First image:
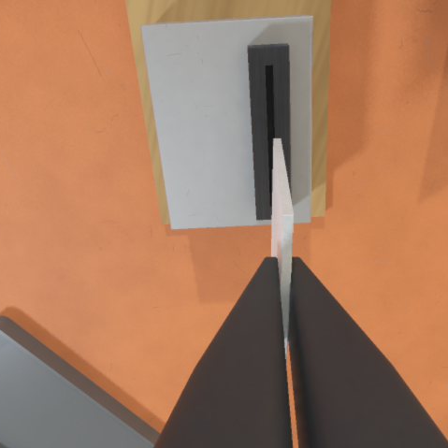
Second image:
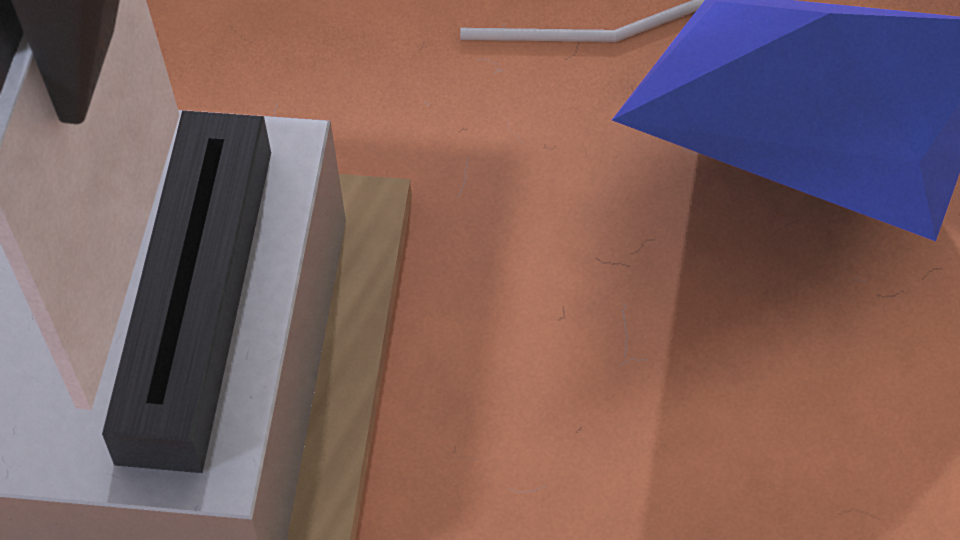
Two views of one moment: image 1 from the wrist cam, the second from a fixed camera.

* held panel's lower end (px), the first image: [275, 214]
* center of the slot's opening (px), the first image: [271, 141]
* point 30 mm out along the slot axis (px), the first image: [275, 166]
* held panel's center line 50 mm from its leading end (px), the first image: [283, 305]
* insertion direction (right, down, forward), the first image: [-0.01, -0.49, 0.87]
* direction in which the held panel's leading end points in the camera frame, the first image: [0.00, -0.52, 0.86]
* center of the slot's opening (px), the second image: [186, 265]
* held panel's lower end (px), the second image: [130, 255]
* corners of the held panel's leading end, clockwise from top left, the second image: [165, 114], [179, 115], [91, 411], [76, 409]
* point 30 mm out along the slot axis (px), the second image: [154, 149]
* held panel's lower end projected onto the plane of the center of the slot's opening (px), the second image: [162, 356]
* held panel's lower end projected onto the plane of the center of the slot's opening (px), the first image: [271, 186]
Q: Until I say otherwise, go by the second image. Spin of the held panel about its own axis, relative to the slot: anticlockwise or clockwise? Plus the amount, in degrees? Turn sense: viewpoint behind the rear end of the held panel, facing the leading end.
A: clockwise, 3°
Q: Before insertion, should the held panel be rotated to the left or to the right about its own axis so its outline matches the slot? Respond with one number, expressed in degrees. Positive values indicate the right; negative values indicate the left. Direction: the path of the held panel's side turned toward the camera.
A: 3
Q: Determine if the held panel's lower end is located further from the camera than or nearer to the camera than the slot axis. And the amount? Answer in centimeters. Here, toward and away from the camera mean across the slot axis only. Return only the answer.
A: nearer, 1.50 cm
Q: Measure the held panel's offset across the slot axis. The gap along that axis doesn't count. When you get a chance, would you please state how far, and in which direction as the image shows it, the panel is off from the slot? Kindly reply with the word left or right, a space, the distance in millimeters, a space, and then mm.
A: left 7.5 mm
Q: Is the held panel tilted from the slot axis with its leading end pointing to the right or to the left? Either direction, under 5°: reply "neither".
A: neither
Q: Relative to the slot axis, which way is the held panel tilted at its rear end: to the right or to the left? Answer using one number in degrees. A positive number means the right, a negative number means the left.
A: -1
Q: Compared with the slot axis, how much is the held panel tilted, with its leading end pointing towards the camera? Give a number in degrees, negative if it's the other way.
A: -1
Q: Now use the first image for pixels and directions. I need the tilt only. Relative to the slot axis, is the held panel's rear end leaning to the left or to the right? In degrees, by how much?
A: left, 1°
